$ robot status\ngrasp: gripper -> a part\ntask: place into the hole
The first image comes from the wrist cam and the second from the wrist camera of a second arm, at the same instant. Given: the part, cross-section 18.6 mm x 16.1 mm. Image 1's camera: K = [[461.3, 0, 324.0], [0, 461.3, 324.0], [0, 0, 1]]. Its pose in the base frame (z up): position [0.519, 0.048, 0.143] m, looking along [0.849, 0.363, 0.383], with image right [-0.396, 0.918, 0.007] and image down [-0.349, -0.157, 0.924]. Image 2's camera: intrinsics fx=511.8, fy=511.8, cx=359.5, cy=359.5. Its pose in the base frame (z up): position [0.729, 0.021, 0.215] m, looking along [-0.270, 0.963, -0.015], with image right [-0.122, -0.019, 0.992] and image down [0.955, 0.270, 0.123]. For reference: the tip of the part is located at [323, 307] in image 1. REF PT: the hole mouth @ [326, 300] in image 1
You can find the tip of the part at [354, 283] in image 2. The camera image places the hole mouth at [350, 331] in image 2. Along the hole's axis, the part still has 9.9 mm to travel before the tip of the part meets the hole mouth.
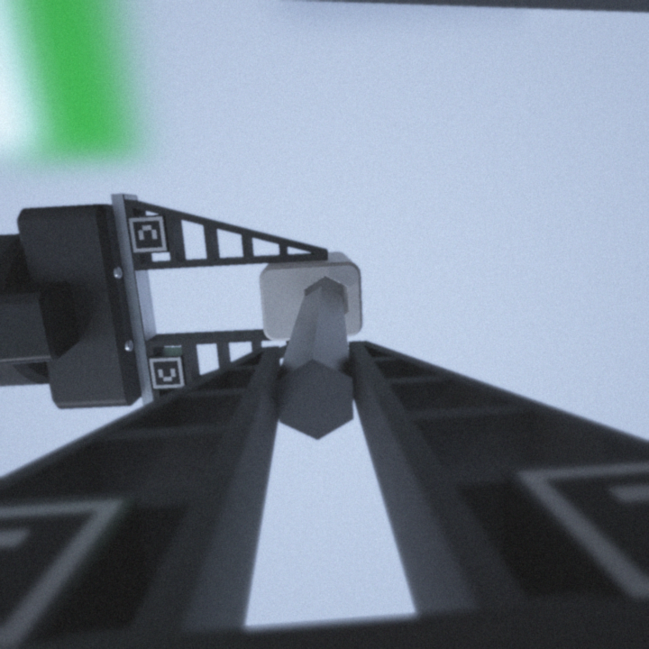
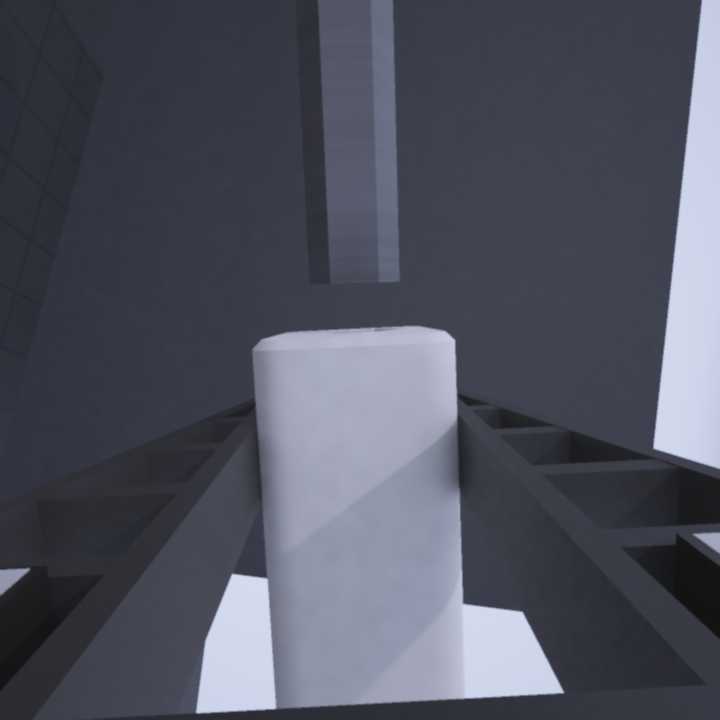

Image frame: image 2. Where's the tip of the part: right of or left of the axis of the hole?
right
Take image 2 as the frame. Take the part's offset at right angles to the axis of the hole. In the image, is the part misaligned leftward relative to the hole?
No
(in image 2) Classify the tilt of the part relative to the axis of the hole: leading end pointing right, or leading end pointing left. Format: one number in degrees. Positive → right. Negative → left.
-1
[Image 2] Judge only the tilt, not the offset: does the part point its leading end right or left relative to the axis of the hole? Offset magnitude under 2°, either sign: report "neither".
neither
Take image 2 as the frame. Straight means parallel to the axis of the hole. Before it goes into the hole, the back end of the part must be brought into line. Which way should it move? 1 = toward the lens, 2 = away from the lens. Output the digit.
2
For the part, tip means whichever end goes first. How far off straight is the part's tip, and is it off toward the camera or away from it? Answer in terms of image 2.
3°, away from the camera
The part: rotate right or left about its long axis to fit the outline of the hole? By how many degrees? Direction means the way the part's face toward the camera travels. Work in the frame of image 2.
0°
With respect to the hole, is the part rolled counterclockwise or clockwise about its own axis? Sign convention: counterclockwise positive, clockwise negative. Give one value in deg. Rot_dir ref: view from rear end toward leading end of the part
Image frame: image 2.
0
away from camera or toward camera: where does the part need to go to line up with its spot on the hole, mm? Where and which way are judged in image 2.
away from camera, 2.0 mm
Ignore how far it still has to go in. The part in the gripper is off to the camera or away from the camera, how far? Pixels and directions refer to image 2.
To the camera, 2.0 mm.
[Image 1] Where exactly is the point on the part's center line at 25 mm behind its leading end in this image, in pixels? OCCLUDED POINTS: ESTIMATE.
[322, 321]
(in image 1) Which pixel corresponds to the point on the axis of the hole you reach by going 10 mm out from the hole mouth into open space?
[327, 304]
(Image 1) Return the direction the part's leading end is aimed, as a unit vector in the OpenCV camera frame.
[0.01, -0.24, 0.97]
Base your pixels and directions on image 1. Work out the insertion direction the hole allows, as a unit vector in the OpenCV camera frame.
[-0.04, -0.22, 0.97]
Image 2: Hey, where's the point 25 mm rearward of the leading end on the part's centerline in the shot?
[349, 156]
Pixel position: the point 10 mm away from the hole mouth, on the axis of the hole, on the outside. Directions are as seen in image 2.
[348, 283]
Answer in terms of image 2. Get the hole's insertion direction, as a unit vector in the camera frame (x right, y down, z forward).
[0.05, 0.99, 0.09]
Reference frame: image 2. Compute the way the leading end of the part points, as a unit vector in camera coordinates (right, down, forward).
[0.04, 0.99, 0.14]
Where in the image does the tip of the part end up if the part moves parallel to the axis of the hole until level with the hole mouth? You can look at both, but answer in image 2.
[356, 331]
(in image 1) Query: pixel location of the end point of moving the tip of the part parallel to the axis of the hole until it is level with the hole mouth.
[322, 303]
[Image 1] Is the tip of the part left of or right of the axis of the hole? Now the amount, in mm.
1.9 mm left
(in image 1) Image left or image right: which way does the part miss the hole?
Image left
